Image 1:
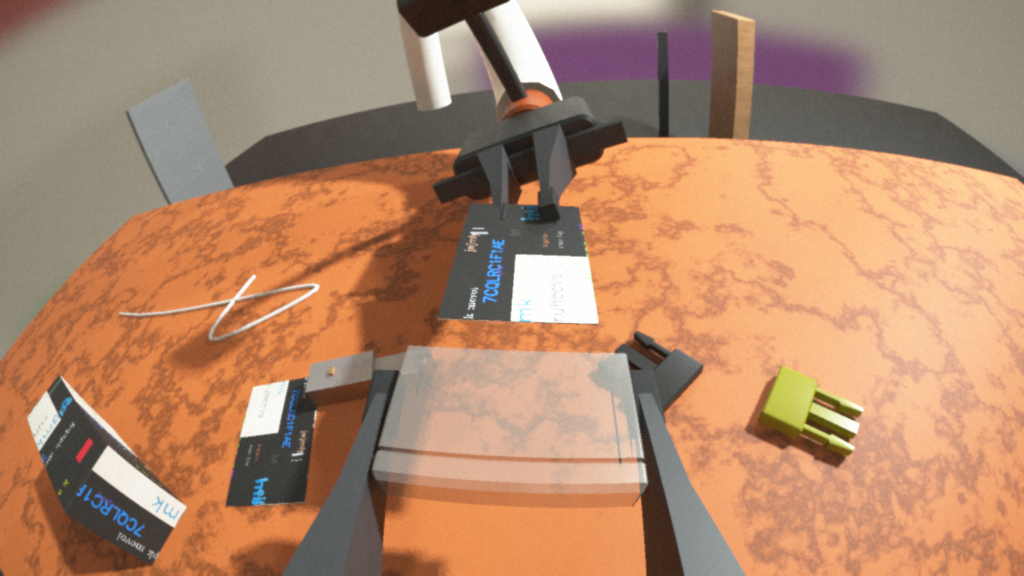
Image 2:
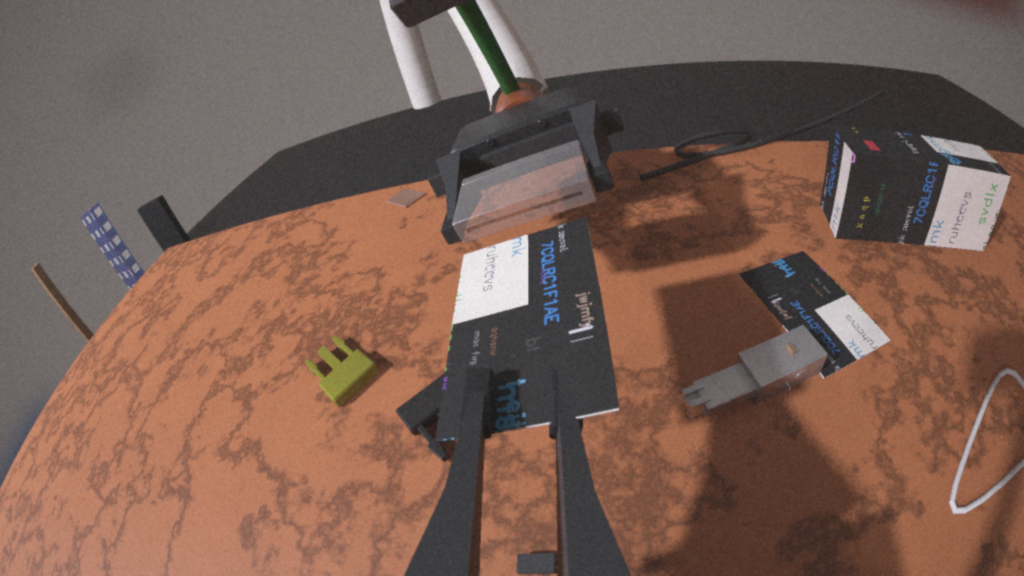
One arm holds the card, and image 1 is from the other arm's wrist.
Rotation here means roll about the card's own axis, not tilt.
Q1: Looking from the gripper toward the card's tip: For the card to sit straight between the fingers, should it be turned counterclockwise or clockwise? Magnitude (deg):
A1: clockwise, 22°
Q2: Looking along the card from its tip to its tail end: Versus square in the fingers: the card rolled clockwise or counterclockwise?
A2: clockwise
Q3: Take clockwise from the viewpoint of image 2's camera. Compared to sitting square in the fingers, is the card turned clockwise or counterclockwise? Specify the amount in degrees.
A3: counterclockwise, 22°
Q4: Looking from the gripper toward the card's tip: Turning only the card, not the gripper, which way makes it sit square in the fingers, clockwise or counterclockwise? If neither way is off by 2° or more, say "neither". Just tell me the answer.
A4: clockwise
